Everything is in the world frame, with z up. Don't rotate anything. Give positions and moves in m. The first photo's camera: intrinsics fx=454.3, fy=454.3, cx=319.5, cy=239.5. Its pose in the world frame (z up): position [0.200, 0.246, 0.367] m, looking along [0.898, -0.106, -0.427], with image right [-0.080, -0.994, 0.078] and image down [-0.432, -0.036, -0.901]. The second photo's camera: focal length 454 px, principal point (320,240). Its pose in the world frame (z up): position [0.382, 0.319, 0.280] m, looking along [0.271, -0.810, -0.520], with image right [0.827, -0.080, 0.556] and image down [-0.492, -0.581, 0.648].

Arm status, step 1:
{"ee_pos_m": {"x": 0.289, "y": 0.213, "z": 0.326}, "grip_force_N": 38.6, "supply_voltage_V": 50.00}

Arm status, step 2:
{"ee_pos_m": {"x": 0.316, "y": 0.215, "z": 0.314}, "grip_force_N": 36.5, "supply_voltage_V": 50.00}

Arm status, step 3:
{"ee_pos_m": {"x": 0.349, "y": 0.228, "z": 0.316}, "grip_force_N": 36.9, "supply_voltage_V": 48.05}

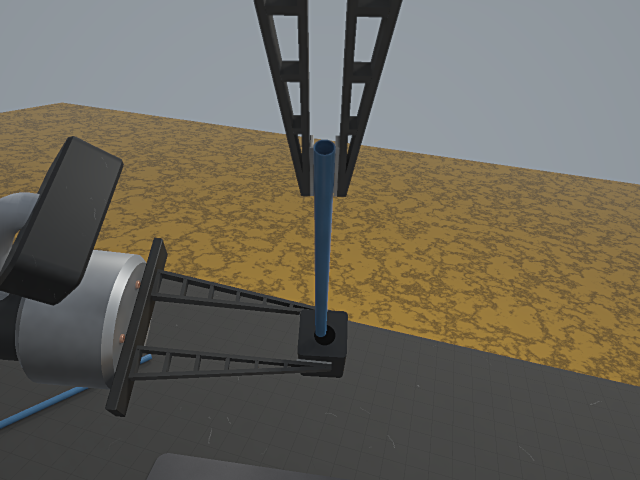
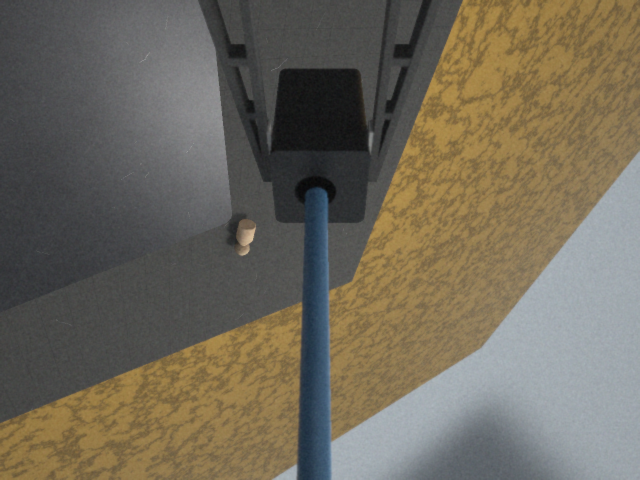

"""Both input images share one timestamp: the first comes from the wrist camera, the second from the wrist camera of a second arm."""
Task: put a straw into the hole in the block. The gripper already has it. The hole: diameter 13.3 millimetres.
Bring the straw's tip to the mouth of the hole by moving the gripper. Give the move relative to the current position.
{"x": 0.002, "y": -0.003, "z": -0.004}
